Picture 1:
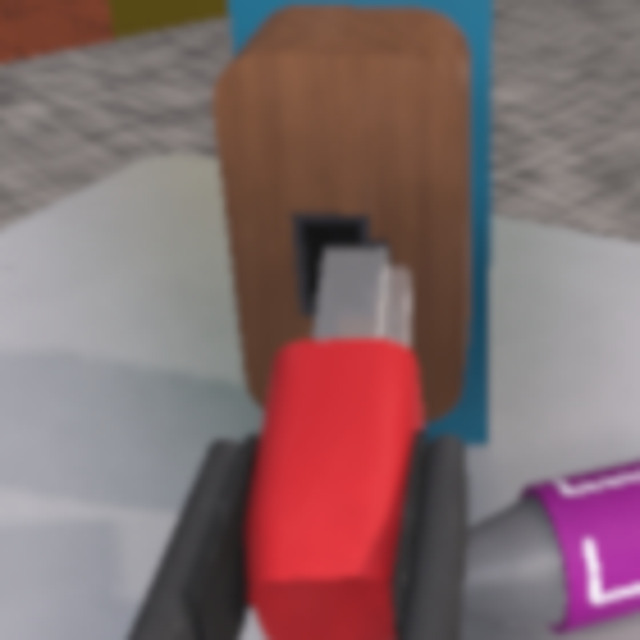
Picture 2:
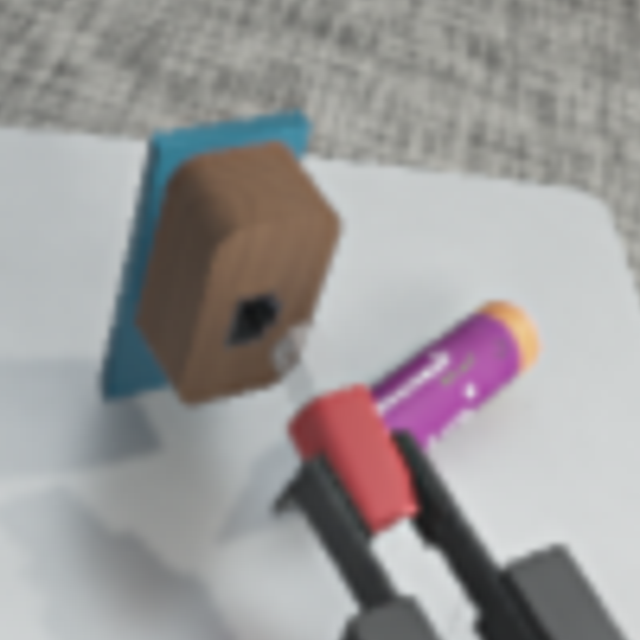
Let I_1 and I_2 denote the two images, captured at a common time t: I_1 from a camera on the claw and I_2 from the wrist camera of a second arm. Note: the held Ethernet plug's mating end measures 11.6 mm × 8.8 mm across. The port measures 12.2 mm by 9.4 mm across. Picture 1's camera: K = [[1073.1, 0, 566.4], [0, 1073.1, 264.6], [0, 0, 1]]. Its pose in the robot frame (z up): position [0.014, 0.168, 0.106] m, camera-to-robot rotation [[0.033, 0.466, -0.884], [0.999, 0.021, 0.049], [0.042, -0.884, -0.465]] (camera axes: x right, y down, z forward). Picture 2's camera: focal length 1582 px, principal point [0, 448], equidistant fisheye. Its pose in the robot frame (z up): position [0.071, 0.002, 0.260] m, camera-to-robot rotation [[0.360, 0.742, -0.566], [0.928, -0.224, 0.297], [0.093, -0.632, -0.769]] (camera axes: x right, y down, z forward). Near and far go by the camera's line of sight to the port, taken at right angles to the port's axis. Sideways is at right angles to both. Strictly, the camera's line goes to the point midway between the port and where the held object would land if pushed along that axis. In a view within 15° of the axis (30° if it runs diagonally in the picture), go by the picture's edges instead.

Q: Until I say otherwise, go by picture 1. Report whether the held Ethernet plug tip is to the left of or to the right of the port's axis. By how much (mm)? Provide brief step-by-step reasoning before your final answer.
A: Leading end at [361, 283], port at [334, 266]
Gap along the axis ≈ 8.5 mm
Pushed straight in, it lands at [370, 249]
Its miss has a component of 30.2 px right
Scale that way ≈ 8.29 px/mm
Offset = 30.2 / 8.29 = 3.6 mm
So: Right, 3.6 mm
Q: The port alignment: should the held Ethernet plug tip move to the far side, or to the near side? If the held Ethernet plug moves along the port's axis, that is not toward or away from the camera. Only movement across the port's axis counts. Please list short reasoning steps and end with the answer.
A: Picture 1: leading end at [361, 283], port at [334, 266]
Picture 2: leading end at [292, 337], port at [250, 320]
Let g be the gap along the axis, d the offset away from picture 1's camera, and s the offset to the right in picture 1
s ≈ 3.6 mm
In picture 1 it looks 0.8 mm out along the axis: 0.49 g + 0.87 d - 0.02 s = 0.8
In picture 2 it looks 7.3 mm out along the axis: 0.83 g + 0.35 d + 0.44 s = 7.3
Solving: g = 8.5 mm, d = -3.8 mm
So: Far side
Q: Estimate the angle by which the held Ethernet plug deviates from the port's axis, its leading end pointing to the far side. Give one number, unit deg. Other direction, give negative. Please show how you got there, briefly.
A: Leading end at [361, 283]
30 mm back along its center line: [338, 508]
If it were straight, that would be at [316, 442]
The difference has a component of 68.8 px to the far side
At about 8.49 px/mm, that's 68.8 / 8.49 = 8.1 mm
Its rear end leans asin(8.1 / 30) = 16° that way, so its leading end points to the near side
So: -16
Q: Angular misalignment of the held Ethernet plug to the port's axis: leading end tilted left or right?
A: Left
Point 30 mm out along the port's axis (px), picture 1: [285, 408]
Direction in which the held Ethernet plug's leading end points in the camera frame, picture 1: [-0.06, -0.71, 0.70]
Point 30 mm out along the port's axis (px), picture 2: [321, 432]
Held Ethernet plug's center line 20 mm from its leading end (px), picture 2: [335, 428]
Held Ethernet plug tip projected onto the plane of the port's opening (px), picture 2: [273, 307]
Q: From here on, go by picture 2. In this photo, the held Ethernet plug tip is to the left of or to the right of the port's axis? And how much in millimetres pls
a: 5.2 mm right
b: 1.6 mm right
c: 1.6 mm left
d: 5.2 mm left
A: a
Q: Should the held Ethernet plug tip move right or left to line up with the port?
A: Left
